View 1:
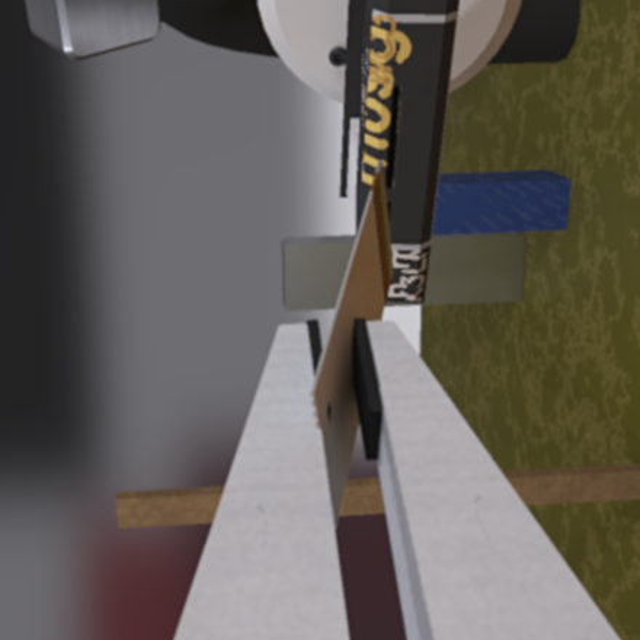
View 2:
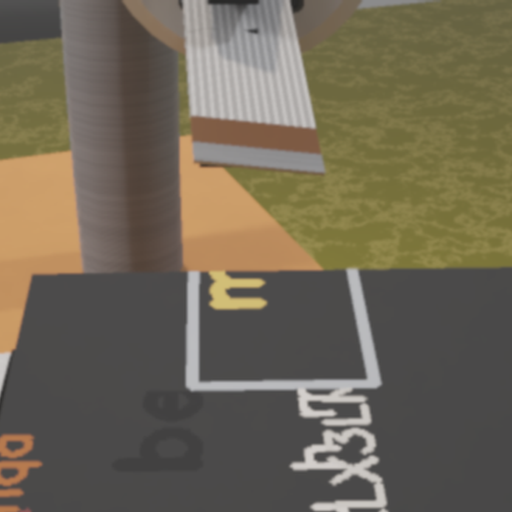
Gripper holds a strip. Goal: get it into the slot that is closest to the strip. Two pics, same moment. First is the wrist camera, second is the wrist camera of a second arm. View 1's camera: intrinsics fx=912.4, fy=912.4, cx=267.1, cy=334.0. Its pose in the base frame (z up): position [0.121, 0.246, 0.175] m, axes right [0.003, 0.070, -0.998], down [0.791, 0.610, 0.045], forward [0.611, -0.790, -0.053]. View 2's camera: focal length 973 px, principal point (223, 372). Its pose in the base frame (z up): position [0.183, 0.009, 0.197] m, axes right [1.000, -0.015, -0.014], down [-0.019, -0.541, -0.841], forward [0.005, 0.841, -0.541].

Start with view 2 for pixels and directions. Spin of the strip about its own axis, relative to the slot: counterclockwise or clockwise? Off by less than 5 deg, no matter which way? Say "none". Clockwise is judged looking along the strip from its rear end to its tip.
counterclockwise
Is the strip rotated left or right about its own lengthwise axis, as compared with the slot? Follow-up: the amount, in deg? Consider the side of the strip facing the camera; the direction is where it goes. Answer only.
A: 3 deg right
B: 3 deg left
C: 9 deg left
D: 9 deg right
D
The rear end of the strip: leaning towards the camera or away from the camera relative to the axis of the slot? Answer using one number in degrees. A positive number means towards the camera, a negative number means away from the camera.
9
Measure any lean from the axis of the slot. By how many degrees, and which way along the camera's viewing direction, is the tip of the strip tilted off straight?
9° away from the camera
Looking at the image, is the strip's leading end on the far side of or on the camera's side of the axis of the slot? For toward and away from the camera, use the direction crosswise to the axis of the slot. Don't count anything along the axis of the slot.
camera's side
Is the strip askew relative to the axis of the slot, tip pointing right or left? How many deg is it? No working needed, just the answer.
2 deg right
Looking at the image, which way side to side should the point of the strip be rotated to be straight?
Left
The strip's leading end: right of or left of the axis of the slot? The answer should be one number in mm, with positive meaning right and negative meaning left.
0.3
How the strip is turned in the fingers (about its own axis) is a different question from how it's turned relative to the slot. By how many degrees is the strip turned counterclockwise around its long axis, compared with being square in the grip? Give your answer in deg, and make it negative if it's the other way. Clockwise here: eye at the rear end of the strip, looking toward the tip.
9
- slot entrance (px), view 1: (393, 139)
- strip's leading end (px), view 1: (386, 216)
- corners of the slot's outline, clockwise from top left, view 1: (393, 86), (401, 87), (393, 189), (385, 188)
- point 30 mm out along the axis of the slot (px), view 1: (400, 233)
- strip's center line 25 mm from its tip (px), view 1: (362, 309)
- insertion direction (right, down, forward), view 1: [0.08, -0.61, 0.79]
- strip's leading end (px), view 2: (259, 168)
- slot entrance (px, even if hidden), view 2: (268, 292)
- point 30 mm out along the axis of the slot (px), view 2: (257, 162)
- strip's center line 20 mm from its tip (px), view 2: (248, 82)
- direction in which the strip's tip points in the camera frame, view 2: [0.06, 0.76, -0.65]
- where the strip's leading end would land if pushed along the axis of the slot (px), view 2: (269, 279)
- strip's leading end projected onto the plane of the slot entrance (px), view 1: (382, 140)
